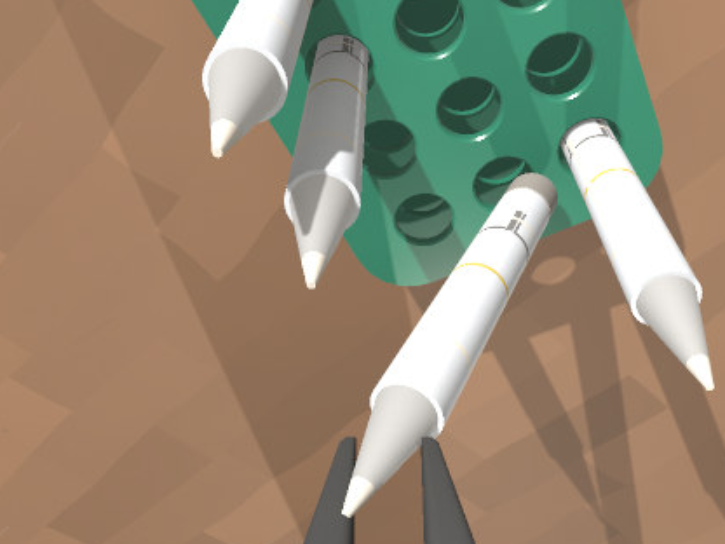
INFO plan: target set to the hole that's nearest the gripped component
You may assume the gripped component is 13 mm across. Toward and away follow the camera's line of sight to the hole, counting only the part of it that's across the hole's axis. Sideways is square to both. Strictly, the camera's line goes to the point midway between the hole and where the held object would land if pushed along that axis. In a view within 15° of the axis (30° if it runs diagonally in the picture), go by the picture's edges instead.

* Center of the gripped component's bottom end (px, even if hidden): [533, 195]
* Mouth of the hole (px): [504, 185]
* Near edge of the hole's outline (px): [496, 160]
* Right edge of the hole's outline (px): [534, 176]
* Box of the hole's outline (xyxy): [474, 158, 534, 211]
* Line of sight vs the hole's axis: 30°
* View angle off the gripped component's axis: 27°
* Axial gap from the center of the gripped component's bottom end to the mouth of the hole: 4.9 mm
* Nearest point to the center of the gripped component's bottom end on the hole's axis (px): [507, 194]
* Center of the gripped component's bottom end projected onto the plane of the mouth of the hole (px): [530, 185]

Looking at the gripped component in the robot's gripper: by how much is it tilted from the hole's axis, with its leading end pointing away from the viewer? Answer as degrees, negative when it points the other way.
12

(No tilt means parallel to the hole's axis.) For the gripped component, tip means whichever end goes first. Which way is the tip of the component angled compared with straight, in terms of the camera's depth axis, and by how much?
Away from the camera, 12°

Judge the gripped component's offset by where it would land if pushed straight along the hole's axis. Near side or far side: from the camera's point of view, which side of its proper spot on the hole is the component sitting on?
Far side
